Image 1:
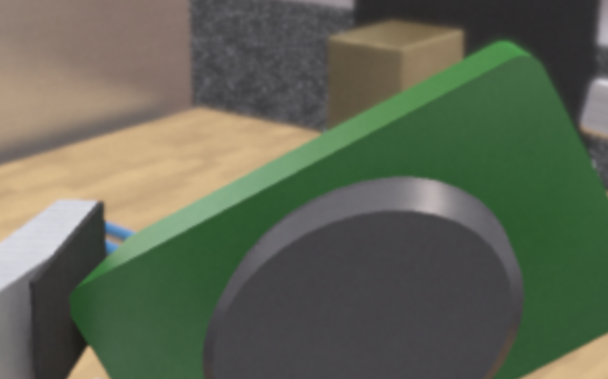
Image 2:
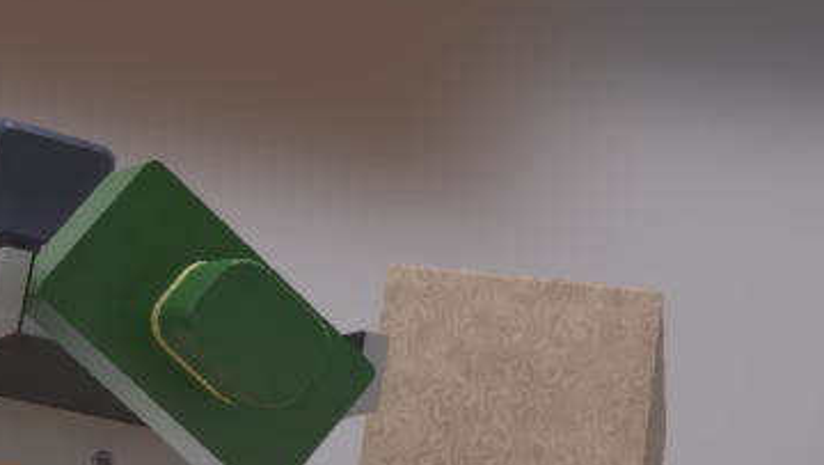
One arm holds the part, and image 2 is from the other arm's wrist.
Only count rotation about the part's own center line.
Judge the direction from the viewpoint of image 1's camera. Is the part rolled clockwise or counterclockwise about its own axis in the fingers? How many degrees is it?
29 deg counterclockwise
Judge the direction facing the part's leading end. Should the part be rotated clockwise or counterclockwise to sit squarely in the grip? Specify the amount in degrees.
29 deg counterclockwise
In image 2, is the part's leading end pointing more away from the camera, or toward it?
Toward
